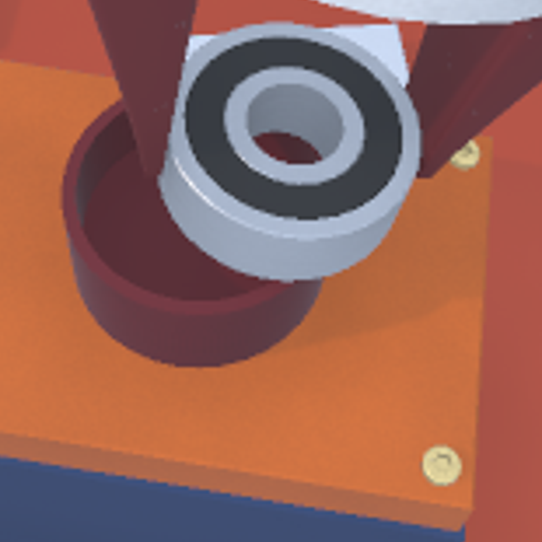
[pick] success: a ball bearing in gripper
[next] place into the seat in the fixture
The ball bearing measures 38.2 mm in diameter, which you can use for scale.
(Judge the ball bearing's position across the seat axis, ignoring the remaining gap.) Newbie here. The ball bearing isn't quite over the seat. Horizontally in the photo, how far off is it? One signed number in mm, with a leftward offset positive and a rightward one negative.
-12.1 mm
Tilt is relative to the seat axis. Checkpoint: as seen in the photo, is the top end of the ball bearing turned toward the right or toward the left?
right
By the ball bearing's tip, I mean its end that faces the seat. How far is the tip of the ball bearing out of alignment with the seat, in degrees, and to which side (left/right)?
5.8 degrees, left
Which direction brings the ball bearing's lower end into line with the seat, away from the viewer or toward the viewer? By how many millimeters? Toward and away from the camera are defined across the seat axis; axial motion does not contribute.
toward, 2.9 mm
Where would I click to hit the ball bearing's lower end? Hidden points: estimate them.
(280, 170)
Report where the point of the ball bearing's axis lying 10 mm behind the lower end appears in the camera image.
(291, 134)
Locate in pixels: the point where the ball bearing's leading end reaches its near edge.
(276, 279)
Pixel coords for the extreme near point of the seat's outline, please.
(191, 300)
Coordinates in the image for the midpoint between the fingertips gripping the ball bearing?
(286, 138)
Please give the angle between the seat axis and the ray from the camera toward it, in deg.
31.3°
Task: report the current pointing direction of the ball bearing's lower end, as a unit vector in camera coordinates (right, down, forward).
[-0.17, 0.56, 0.81]
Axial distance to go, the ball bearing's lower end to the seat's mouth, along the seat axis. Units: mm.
2.1 mm
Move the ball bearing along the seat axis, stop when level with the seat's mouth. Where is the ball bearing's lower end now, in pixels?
(279, 177)
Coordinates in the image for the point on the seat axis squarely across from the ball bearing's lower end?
(201, 181)
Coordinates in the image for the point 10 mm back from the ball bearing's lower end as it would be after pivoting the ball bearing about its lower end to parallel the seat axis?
(284, 134)
